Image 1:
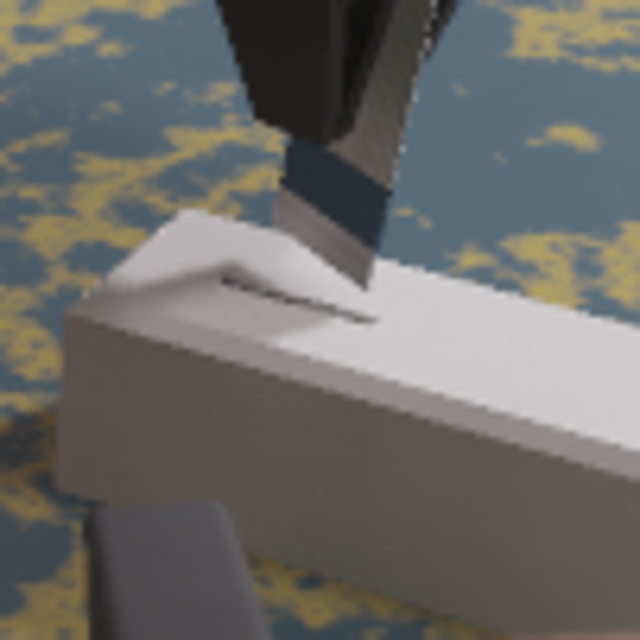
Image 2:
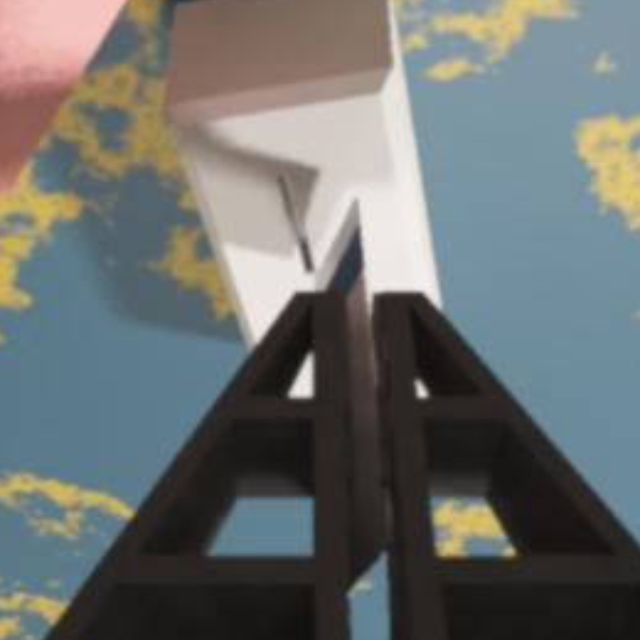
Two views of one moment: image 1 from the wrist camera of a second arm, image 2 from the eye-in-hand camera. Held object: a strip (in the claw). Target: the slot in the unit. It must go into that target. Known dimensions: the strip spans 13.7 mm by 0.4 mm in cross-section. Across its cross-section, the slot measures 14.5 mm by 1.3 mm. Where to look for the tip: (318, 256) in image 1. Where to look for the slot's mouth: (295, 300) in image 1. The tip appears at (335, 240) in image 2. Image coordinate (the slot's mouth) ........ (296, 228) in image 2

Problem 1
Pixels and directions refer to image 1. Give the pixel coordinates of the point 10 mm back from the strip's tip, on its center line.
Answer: (341, 155)
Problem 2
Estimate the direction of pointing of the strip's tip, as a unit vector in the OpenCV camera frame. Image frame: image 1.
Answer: [-0.15, 0.86, 0.50]
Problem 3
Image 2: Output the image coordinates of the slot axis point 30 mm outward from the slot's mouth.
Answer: (294, 444)
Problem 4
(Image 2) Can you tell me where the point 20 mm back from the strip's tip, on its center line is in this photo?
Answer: (348, 390)
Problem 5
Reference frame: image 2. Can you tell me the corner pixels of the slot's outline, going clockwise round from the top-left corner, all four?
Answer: (277, 179), (289, 177), (314, 273), (304, 274)
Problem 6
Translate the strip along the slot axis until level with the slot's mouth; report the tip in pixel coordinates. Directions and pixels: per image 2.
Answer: (334, 224)
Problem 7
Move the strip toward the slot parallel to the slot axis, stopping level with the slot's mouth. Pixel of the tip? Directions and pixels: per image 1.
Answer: (315, 282)
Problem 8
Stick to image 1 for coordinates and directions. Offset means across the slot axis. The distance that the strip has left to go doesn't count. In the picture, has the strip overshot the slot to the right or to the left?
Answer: It has overshot to the right.
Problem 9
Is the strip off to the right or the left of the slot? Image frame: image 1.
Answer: It's off to the right.
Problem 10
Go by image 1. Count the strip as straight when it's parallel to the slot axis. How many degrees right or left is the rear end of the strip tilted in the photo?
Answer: 5° right.
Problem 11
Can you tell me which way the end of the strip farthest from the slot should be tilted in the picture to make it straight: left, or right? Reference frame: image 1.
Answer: Left
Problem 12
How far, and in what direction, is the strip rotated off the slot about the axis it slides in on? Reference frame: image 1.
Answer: 29 degrees clockwise
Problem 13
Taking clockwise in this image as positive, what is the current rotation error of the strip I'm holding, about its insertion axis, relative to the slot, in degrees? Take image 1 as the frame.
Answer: +29°
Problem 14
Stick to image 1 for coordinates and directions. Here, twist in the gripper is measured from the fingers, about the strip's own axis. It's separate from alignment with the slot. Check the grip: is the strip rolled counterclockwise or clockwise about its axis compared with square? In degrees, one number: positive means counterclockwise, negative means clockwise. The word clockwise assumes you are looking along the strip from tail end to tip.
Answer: -17
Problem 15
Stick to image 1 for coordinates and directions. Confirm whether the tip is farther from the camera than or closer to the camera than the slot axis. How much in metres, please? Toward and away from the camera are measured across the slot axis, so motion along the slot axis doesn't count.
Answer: 0.004 m farther
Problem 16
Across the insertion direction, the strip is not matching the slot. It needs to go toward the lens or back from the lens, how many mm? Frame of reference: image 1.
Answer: Toward the lens, 4 mm.
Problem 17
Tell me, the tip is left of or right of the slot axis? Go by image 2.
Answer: right
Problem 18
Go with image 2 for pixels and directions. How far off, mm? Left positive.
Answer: -4 mm
